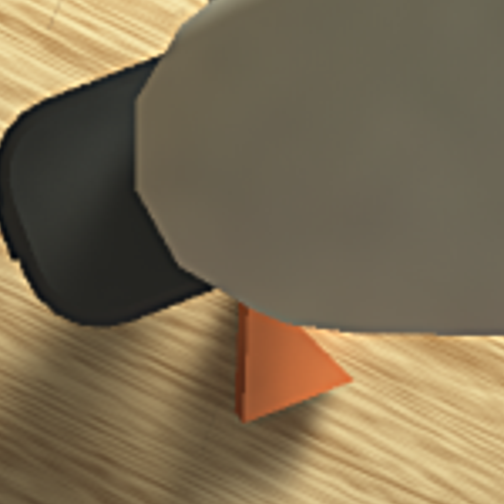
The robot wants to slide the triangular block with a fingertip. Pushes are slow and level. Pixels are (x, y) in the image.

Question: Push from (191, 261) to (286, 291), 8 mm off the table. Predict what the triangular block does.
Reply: It slides, and turns clockwise by about 40° (seen from above).
